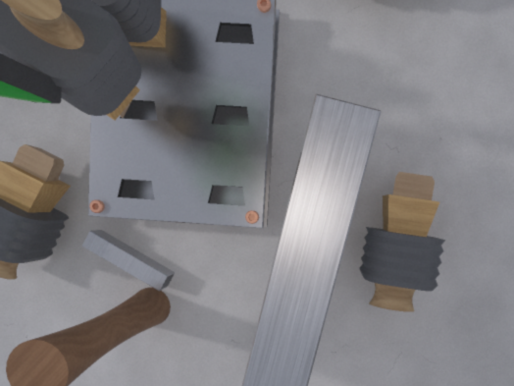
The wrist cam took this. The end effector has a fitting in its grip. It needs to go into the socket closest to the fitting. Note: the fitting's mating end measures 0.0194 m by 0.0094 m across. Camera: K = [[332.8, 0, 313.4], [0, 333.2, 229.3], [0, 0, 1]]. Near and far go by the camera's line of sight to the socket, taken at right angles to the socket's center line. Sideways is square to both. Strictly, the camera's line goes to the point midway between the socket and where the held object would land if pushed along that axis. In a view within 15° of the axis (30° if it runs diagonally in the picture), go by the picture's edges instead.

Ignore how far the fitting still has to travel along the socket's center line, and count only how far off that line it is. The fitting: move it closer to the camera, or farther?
Closer
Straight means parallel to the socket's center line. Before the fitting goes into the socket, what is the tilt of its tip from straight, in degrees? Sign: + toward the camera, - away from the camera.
-9°
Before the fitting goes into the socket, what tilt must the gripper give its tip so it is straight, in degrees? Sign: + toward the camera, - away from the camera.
+9°
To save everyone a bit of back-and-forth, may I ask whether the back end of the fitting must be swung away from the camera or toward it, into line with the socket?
Away
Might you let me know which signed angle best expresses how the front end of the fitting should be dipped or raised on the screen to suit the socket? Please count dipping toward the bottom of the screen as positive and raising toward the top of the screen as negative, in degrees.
-13°
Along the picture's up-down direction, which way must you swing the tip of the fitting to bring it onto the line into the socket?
Upward
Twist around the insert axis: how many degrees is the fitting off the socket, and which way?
30°, clockwise
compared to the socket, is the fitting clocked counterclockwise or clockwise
clockwise
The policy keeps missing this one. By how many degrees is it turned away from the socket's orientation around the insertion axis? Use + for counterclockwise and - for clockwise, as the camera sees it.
-30°
